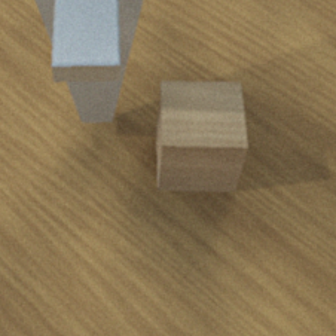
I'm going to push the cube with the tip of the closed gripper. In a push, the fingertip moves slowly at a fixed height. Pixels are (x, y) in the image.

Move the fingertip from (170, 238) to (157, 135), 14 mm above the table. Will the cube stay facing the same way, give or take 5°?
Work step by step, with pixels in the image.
In the image, it goes mostly up.
The center of mass is at (198, 137).
The push's line passes left of the center of mass.
Pushing up, left of the center of mass, turns it clockwise.
Answer: No
